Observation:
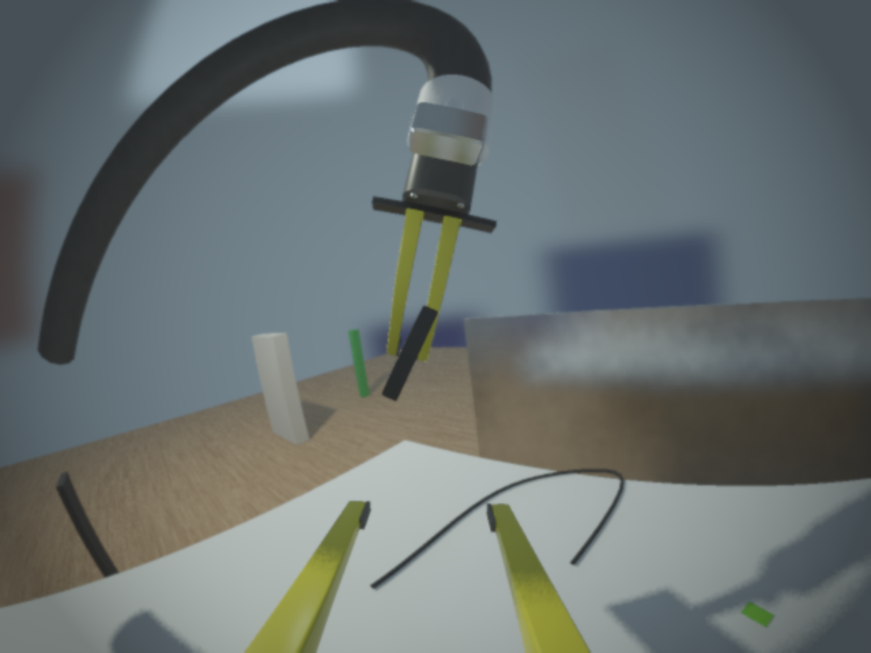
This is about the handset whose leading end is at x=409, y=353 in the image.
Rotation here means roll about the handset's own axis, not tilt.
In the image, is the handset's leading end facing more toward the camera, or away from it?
toward

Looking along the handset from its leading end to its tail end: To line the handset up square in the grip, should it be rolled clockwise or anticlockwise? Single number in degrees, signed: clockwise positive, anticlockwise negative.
-15

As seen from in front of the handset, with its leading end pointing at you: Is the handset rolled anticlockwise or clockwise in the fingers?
clockwise

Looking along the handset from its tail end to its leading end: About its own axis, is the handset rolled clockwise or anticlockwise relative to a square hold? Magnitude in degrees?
anticlockwise, 15°
